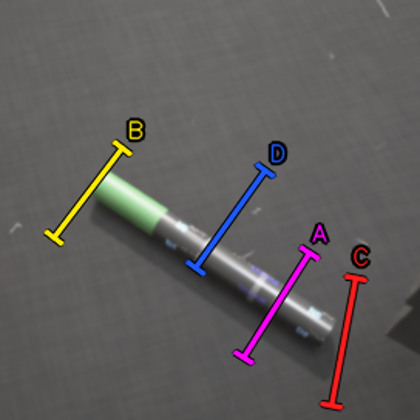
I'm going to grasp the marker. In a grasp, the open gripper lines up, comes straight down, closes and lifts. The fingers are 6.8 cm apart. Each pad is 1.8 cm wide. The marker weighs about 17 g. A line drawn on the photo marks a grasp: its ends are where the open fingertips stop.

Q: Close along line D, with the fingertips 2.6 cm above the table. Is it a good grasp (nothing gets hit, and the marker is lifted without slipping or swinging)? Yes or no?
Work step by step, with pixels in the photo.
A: Open fingertips: (195, 267) and (265, 170)
Way in: clear.
Between the pads: nothing. They close 1.0 cm short of it.
Answer: No
